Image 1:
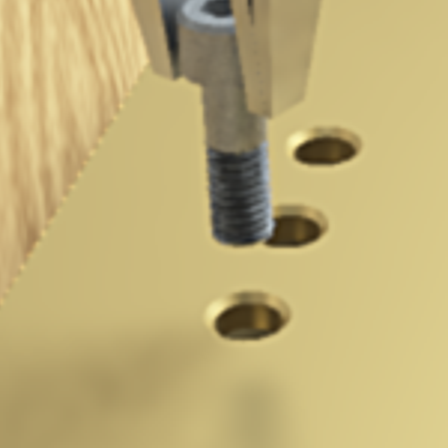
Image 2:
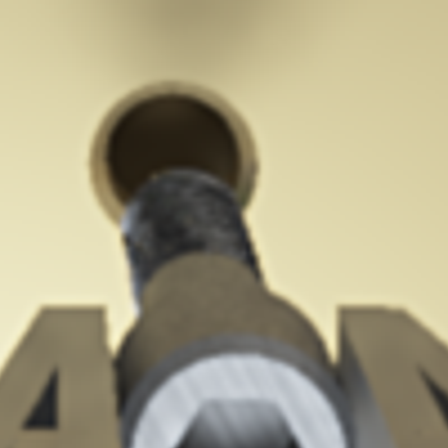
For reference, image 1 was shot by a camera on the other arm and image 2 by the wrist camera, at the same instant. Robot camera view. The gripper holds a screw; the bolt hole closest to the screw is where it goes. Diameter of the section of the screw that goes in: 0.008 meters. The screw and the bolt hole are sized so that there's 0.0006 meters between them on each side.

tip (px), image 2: (183, 229)
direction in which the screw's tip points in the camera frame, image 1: [0.07, 0.83, 0.56]
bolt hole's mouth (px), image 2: (173, 165)
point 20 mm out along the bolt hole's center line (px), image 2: (190, 269)
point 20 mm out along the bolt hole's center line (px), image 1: (238, 184)
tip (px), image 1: (242, 233)
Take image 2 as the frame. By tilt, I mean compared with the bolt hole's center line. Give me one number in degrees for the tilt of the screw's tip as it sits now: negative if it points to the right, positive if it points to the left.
+2°
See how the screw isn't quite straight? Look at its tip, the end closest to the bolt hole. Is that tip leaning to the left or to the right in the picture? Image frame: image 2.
Left
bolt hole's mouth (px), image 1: (247, 315)
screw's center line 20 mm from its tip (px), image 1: (233, 89)
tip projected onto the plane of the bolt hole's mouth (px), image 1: (248, 315)
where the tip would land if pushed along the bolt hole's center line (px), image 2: (173, 166)
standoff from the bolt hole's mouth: 12.8 mm
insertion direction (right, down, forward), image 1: [0.08, 0.79, 0.61]
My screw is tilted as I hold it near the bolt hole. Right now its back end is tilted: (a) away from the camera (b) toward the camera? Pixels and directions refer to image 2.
a
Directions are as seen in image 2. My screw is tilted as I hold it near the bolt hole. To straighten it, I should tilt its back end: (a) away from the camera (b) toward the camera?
b
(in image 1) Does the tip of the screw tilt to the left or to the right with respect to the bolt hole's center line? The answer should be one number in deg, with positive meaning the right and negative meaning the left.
0
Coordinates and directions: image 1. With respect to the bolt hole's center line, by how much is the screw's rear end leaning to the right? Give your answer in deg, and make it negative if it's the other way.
0
